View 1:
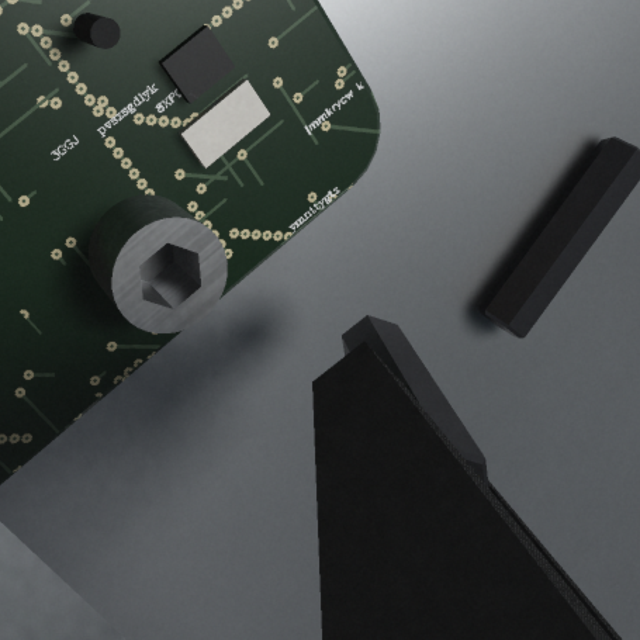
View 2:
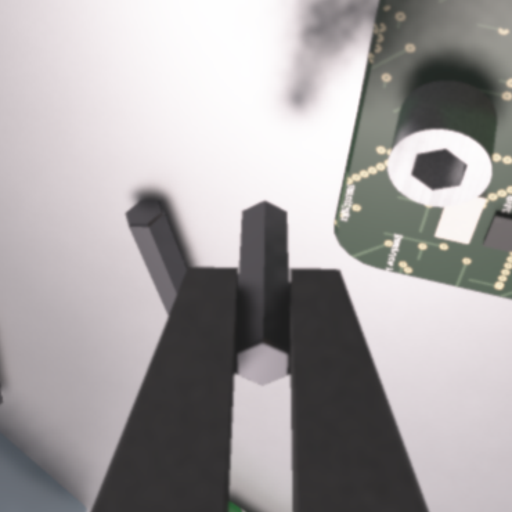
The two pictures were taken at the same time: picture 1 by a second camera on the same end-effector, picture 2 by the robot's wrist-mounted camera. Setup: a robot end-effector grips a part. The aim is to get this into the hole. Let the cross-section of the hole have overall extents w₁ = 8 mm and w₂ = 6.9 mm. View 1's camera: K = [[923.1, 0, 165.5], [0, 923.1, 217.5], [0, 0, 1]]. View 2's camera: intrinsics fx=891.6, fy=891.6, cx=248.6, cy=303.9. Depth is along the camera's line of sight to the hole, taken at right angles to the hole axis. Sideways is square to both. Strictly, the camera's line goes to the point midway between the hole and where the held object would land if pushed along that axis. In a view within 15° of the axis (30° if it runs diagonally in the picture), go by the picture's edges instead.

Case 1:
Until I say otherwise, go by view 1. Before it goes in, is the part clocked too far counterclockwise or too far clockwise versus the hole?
counterclockwise
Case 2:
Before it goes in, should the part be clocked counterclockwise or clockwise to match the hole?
clockwise
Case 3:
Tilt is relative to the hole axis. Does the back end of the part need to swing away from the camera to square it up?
Yes
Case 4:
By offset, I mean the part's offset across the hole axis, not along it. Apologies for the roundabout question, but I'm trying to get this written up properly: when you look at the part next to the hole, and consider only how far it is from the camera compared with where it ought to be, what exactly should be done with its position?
Move it closer to the camera
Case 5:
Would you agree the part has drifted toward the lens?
No
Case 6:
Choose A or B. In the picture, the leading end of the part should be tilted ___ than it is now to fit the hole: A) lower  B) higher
A
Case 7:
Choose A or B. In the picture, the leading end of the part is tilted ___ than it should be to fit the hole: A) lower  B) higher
B
